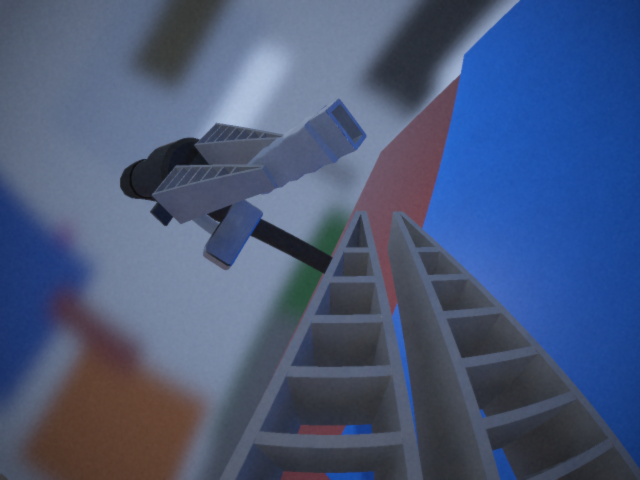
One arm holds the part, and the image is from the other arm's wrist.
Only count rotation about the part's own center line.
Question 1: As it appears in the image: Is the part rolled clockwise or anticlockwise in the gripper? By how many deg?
clockwise, 6.2°

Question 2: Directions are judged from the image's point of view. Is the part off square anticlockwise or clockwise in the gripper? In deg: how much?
clockwise, 6.2°

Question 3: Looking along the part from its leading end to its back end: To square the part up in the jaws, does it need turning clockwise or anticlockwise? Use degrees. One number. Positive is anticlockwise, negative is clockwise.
6.2
